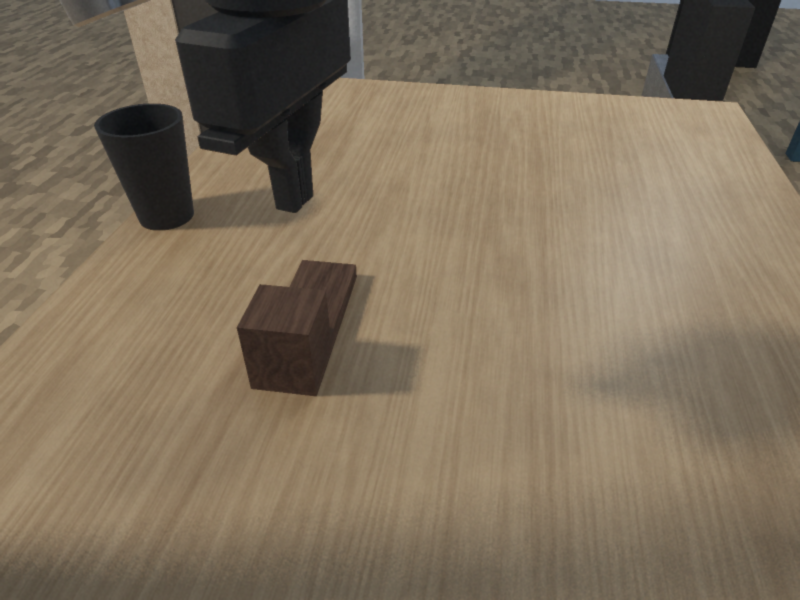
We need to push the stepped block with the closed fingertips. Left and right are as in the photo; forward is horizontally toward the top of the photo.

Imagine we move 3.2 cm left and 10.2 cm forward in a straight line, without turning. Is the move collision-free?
Yes
